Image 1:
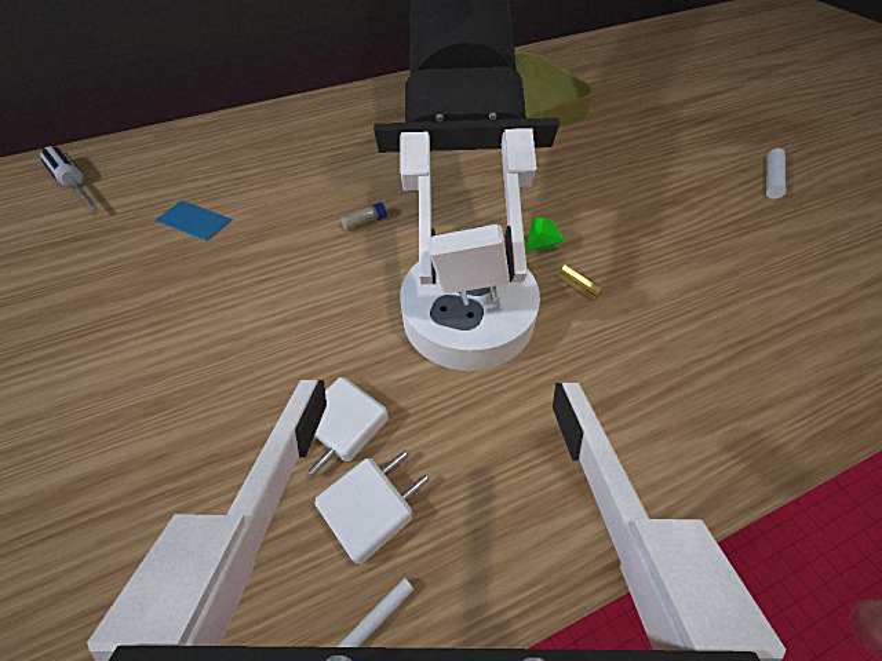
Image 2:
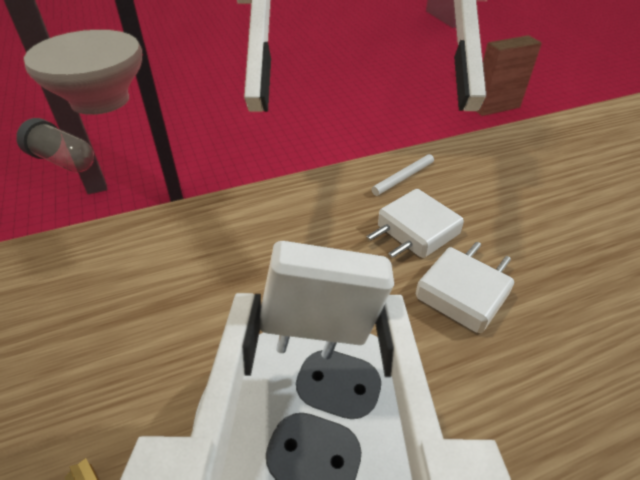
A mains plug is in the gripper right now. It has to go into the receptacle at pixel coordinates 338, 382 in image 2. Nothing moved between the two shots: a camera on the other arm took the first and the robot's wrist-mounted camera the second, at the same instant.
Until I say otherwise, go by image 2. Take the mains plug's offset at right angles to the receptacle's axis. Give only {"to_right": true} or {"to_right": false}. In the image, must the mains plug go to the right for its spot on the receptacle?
{"to_right": true}

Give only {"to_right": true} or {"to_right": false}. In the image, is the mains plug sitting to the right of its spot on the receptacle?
{"to_right": false}

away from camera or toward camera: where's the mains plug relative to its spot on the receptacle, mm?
away from camera, 4 mm

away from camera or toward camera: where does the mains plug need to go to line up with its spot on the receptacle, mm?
toward camera, 4 mm

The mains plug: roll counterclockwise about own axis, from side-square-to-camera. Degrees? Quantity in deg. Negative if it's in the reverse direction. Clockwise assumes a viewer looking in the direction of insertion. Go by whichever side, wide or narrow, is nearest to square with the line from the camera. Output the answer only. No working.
14

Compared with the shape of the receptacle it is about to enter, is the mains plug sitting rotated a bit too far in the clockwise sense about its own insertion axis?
No

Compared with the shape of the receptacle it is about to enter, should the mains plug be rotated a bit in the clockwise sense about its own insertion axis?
Yes
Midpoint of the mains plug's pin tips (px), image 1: [480, 300]
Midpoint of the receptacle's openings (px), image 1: [456, 311]
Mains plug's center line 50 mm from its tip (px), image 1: [466, 245]
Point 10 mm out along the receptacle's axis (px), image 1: [457, 302]
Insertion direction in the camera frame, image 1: [0.02, 0.60, 0.80]
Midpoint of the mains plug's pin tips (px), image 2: [303, 352]
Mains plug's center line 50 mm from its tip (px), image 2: [331, 272]
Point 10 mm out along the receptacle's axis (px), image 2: [339, 370]
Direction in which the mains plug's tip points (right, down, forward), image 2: [-0.21, 0.71, 0.67]
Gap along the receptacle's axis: 16 mm
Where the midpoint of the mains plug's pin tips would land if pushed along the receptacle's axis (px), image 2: [304, 372]
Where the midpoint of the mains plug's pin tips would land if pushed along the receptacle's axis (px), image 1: [479, 316]

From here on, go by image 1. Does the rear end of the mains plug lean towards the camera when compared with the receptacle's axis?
Yes

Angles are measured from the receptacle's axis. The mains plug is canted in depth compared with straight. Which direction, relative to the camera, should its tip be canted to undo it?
Toward the camera

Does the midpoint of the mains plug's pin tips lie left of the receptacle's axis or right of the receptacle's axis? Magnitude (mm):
Right, 15 mm

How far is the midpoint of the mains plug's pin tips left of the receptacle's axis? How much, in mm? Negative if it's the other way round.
-15
